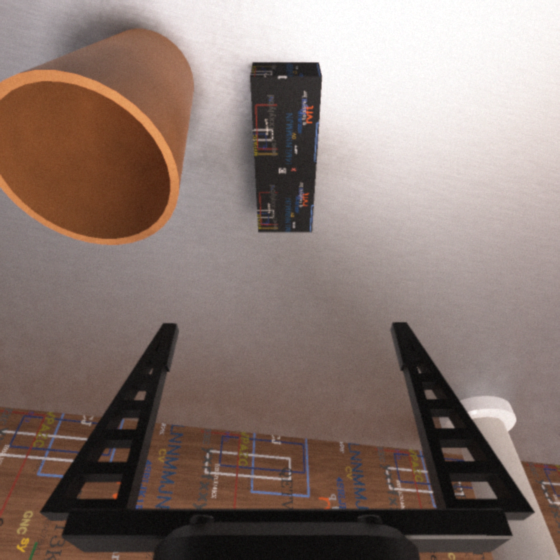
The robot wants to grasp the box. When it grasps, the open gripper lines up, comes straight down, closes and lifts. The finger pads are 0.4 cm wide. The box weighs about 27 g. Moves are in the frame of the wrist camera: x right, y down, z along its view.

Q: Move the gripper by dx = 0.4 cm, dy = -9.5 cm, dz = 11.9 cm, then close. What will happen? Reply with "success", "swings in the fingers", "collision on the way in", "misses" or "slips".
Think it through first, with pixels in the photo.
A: Open fingertips: (230, 159) and (345, 158)
Their height above the table: 1.6 cm
Way in: clear.
The fingers overlap it by 1.0 cm from their tips.
Width at the pads: 3.8 cm
Once gripped, the pads press on it head-on.
Weight: about 27 g
Center of mass: (285, 156), 0.0 cm horizontally from the middle of where it's gripped
The pads can hold that.
Answer: success
